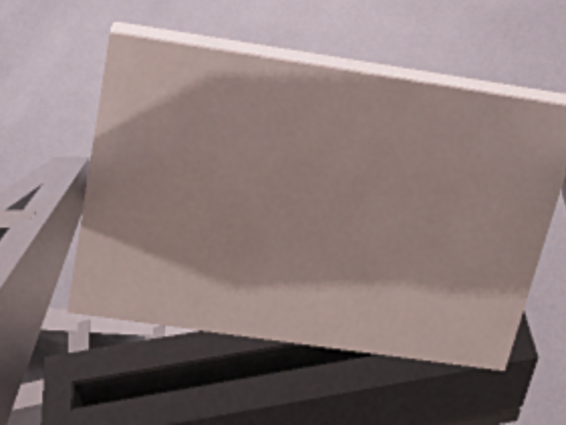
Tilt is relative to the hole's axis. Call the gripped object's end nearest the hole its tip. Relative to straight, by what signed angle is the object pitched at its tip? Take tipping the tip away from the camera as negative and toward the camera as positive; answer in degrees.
+22°

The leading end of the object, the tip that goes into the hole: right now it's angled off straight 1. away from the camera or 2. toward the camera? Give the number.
2

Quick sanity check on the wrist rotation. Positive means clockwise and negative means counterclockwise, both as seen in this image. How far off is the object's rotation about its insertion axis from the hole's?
10°

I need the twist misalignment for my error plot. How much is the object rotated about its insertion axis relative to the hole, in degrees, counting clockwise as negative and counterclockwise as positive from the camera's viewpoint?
-10°

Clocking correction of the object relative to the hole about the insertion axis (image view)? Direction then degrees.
CCW 10 deg

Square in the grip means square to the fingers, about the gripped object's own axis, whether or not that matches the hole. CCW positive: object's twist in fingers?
+2°

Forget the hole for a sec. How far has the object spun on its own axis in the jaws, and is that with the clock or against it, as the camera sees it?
2 degrees against the clock

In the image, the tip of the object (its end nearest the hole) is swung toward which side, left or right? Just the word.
left

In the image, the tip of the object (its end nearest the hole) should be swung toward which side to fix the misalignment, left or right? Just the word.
right
